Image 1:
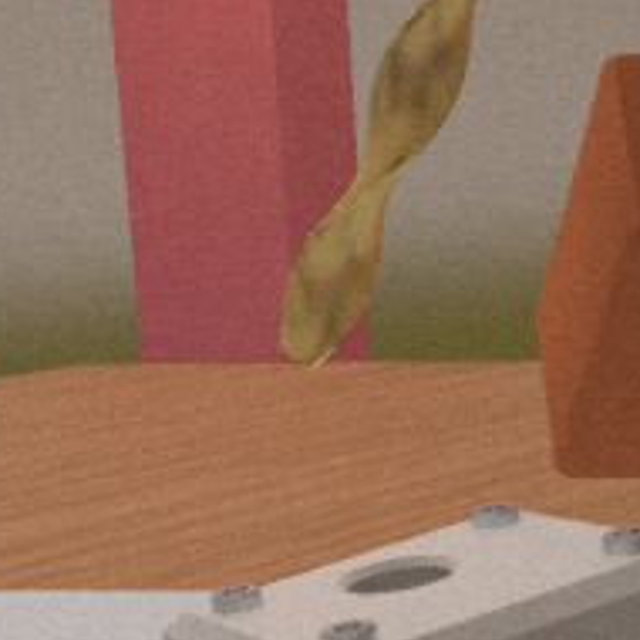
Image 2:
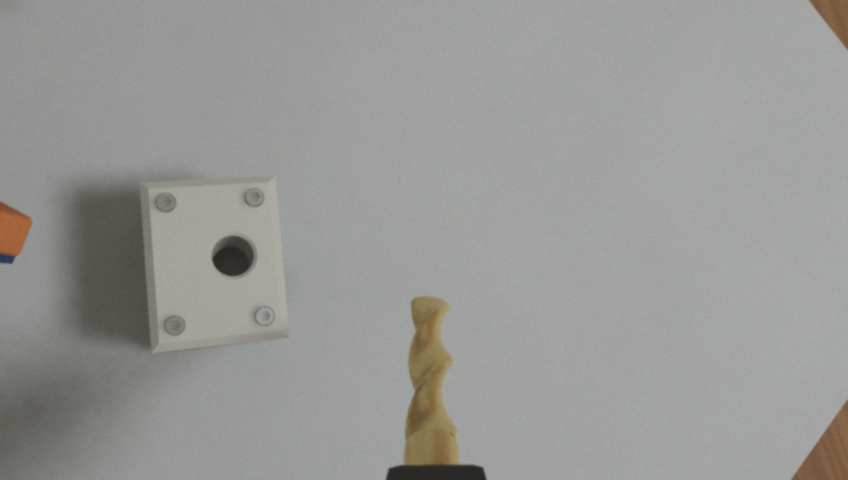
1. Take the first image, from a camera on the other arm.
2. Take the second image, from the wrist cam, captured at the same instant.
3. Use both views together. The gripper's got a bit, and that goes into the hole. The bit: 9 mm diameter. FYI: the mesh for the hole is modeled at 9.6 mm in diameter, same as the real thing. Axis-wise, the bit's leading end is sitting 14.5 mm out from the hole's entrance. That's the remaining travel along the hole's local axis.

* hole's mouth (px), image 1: (398, 574)
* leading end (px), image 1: (299, 355)
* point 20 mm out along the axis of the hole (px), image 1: (359, 351)
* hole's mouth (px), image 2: (232, 255)
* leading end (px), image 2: (430, 304)
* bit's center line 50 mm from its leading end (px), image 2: (431, 445)
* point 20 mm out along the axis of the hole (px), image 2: (235, 245)
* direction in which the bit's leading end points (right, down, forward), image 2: [0.00, -0.38, 0.93]
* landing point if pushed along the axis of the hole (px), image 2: (414, 307)
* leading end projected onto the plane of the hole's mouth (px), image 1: (322, 482)
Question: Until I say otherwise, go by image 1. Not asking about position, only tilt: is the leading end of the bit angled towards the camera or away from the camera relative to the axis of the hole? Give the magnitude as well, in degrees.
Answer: away, 2.6°
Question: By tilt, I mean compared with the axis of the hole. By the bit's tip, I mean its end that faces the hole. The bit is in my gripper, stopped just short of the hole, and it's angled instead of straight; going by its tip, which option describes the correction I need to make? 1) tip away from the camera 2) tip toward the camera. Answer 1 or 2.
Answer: 2
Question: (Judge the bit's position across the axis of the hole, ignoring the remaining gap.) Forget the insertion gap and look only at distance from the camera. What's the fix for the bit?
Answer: Move it toward the camera.
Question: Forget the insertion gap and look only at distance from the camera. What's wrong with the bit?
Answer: Too far from the camera.
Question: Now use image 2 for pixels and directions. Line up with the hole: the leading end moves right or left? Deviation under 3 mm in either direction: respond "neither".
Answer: left
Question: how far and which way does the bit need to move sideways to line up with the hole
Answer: 43.5 mm left
